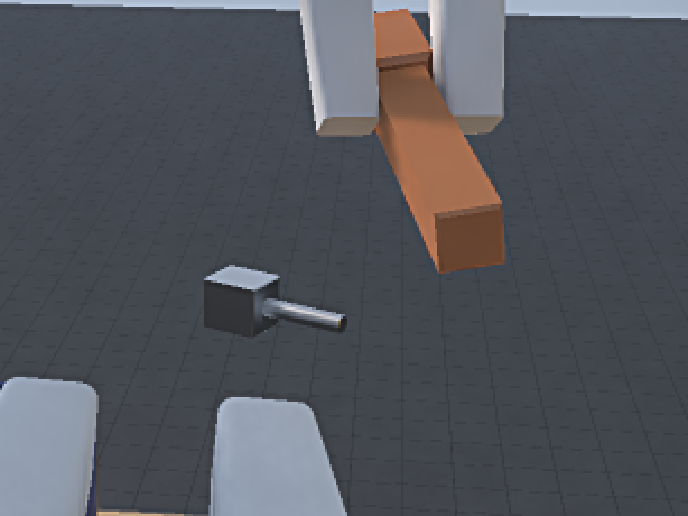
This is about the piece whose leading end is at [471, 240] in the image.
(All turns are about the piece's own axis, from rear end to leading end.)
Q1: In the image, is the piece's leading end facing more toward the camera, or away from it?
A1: toward
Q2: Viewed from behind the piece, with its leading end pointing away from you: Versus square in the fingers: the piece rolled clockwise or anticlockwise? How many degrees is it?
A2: clockwise, 9°
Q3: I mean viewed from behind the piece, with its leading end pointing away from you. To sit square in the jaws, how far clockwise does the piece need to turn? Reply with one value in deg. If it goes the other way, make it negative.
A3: -9
